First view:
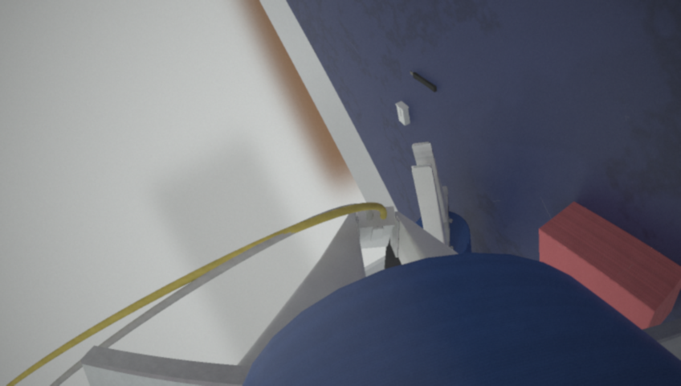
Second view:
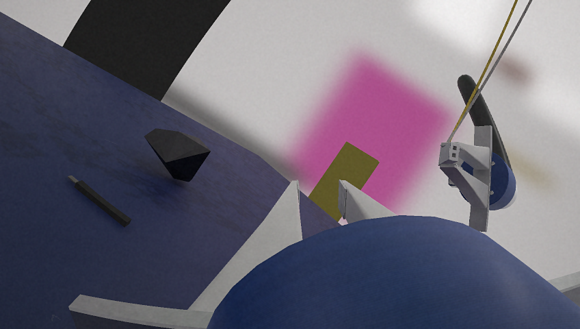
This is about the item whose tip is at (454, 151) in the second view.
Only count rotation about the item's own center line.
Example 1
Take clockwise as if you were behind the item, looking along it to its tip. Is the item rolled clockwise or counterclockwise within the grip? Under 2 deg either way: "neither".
Counterclockwise
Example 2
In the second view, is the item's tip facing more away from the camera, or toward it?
Toward
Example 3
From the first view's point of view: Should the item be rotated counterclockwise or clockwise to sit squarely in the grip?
Clockwise
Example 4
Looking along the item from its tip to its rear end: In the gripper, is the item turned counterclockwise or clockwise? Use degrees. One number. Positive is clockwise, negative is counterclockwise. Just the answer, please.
5
